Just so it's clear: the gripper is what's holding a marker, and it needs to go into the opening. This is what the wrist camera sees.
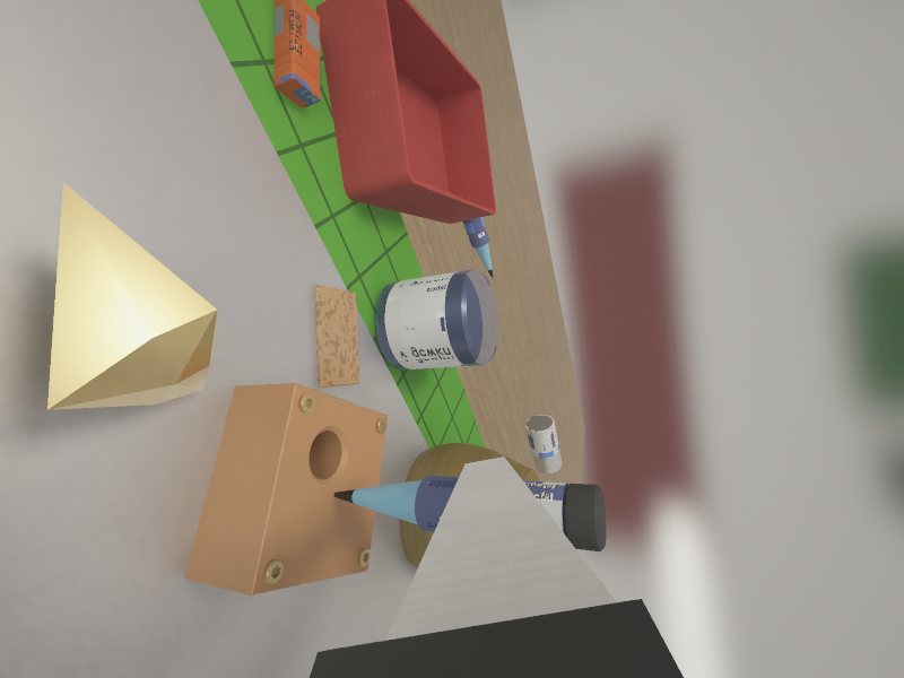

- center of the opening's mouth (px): [329, 454]
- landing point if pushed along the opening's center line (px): [334, 494]
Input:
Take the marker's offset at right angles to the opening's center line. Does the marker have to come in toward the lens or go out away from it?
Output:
in
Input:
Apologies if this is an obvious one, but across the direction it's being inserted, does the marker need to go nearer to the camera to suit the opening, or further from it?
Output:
nearer
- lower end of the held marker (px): [335, 494]
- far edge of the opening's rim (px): [345, 456]
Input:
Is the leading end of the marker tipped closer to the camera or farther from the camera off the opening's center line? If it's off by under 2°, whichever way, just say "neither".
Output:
neither
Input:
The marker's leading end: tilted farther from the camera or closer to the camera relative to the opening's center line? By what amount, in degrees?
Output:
0°
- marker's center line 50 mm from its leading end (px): [463, 505]
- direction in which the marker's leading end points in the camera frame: [-0.90, 0.09, 0.42]
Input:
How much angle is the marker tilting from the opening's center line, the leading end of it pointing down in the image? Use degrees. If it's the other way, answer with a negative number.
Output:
0
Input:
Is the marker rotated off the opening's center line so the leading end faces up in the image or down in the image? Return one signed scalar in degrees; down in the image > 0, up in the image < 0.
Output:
0
